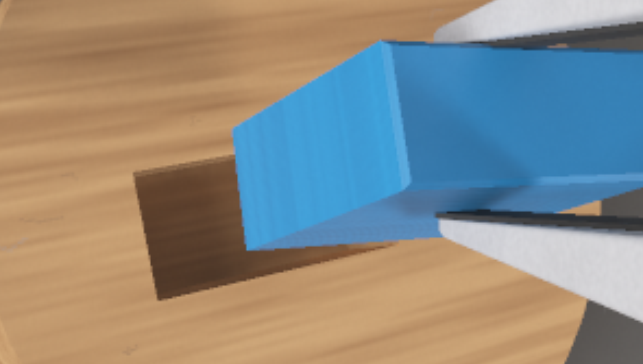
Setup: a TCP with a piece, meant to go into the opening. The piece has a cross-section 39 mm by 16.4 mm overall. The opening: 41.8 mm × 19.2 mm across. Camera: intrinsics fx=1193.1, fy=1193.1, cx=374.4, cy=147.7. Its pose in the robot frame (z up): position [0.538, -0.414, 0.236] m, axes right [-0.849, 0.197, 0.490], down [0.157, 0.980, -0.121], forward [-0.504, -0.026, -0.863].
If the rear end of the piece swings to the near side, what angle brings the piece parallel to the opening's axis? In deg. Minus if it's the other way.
3.6
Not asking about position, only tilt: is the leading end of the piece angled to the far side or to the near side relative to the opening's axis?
near side
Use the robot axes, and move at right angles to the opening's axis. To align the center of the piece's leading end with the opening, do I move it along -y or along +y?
+y
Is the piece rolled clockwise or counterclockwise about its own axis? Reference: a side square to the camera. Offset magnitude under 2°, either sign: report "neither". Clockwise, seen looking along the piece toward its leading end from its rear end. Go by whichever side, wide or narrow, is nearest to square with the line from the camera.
clockwise
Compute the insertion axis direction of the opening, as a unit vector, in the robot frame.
[0.00, 0.00, -1.00]
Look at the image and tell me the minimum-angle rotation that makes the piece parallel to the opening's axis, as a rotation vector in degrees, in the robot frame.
[-6, 4, 0]
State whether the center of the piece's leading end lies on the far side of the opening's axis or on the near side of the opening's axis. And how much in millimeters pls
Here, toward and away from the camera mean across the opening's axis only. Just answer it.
far side, 4.0 mm
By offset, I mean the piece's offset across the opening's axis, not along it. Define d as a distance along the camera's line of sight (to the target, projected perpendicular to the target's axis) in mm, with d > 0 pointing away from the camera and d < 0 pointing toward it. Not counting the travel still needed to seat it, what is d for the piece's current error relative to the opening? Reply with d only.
4.0
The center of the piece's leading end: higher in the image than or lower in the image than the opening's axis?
higher
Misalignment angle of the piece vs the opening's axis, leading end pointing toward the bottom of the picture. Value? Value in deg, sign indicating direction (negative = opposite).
6.3
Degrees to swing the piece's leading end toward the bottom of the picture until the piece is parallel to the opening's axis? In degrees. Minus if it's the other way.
-6.3
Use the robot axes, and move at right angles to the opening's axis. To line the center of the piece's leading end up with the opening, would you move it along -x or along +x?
+x
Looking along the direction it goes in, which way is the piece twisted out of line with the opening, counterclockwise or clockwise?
It's twisted 7.6° clockwise out of line.
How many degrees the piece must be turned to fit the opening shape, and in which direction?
7.6° counterclockwise
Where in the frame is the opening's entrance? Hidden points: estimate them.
(273, 210)
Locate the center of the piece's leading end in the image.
(362, 185)
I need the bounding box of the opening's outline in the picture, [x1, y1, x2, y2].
[132, 129, 399, 301]
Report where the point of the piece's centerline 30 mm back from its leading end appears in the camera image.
(490, 132)
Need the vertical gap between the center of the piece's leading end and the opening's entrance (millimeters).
22.0 mm
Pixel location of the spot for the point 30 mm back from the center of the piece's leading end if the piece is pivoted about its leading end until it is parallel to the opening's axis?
(484, 161)
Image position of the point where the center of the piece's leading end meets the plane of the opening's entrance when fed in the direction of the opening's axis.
(294, 198)
